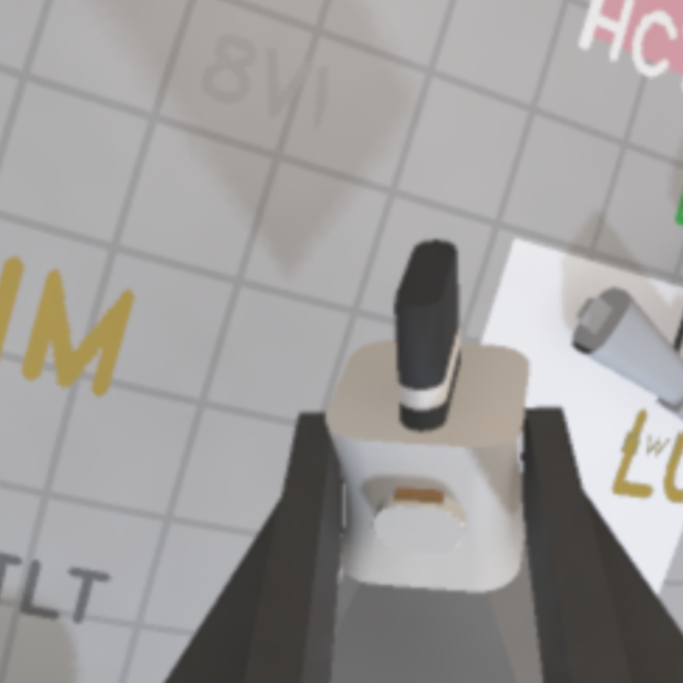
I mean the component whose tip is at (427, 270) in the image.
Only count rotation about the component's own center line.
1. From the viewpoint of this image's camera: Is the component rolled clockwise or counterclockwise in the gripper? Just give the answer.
Clockwise

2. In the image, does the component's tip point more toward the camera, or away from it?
Toward

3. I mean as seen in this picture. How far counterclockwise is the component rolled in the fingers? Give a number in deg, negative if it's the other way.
-9.2

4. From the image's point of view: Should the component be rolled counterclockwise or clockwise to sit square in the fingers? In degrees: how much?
9.2° counterclockwise

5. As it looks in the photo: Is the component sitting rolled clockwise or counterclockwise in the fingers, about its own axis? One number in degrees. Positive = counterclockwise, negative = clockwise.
-9.2
